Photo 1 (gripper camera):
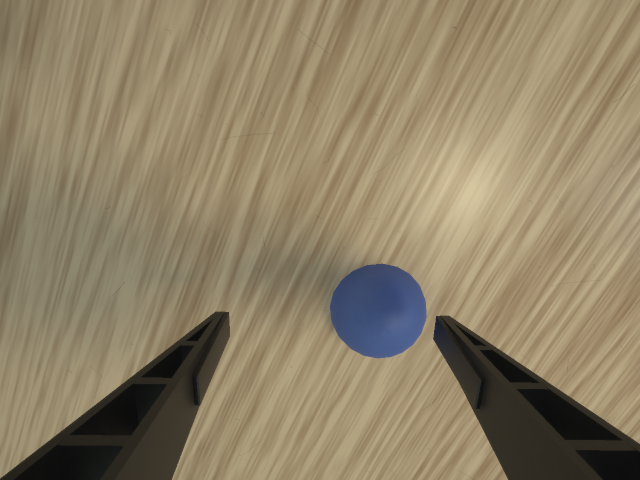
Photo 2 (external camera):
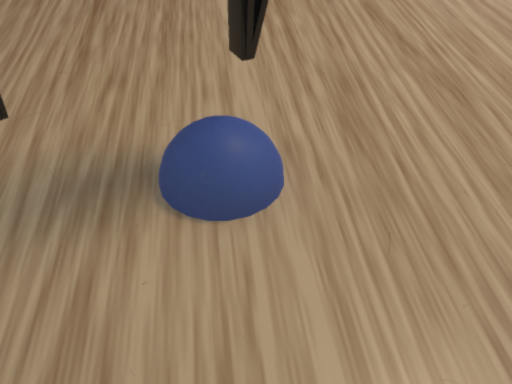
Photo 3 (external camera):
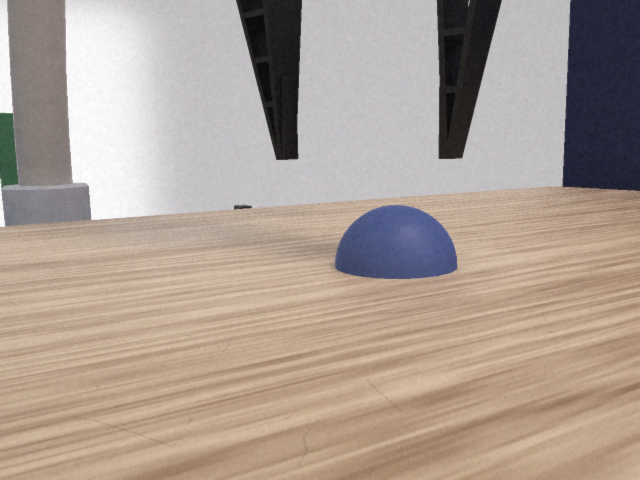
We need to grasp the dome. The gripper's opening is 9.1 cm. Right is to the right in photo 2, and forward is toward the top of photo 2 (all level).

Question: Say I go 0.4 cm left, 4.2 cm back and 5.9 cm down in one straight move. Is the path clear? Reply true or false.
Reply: false
